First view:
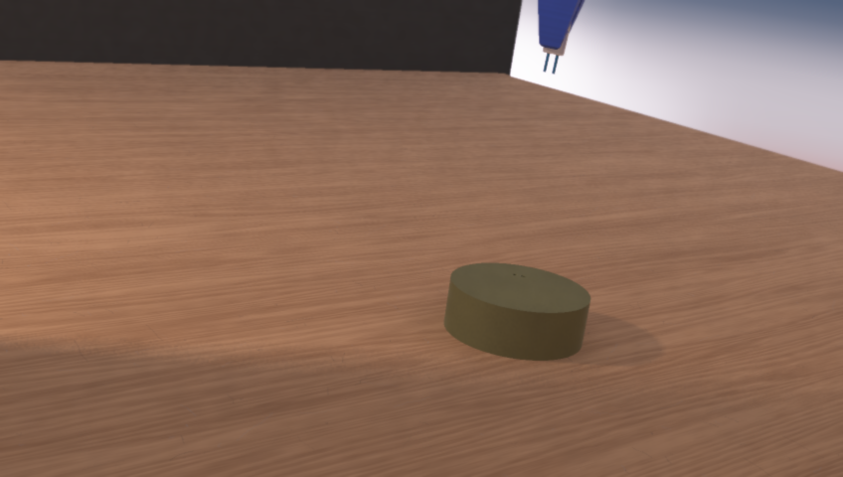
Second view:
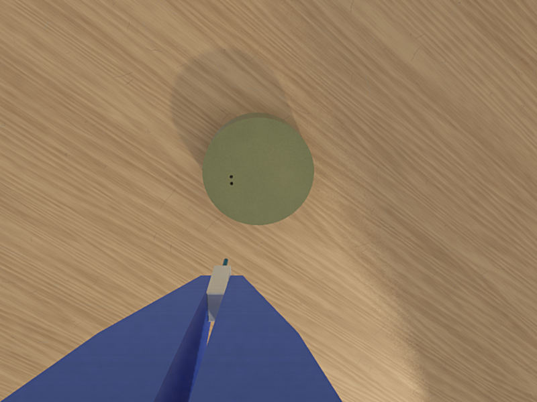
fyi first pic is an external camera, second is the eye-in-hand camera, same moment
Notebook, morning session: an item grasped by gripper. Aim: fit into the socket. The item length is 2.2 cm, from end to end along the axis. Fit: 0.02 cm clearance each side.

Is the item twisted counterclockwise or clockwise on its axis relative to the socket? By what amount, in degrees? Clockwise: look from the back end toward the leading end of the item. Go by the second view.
0°
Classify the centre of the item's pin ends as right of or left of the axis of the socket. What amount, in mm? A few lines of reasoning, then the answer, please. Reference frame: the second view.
Leading end at (226, 265), socket at (231, 180)
Gap along the axis ≈ 83.0 mm
Pushed straight in, it lands at (234, 182)
Its miss has a component of 3.6 px right
Scale that way ≈ 2.0 px/mm
Offset = 3.6 / 2.0 = 1.8 mm
Answer: right, 1.8 mm
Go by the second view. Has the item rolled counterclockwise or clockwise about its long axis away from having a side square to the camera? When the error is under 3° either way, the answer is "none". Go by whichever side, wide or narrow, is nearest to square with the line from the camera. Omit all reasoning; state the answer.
counterclockwise
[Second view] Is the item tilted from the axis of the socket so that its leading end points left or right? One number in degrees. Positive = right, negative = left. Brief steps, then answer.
Leading end at (226, 265)
20 mm back along its center line: (217, 303)
If it were straight, that would be at (222, 306)
The difference has a component of 4.9 px left
At about 4.1 px/mm, that's 4.9 / 4.1 = 1.2 mm
Its back end leans asin(1.2 / 20) = 3° that way, so its leading end points right
Answer: 3
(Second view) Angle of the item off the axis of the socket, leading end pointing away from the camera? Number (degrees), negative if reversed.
2
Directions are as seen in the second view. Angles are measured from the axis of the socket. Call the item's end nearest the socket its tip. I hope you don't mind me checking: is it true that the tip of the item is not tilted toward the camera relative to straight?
Yes
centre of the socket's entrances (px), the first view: (518, 275)
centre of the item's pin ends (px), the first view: (548, 73)
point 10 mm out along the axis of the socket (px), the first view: (522, 252)
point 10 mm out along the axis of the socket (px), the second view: (230, 186)
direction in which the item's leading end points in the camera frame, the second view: [0.00, -0.30, 0.96]
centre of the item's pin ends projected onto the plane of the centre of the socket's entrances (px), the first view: (514, 275)
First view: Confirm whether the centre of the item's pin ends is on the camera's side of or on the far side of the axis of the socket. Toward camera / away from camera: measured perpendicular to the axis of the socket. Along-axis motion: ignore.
camera's side
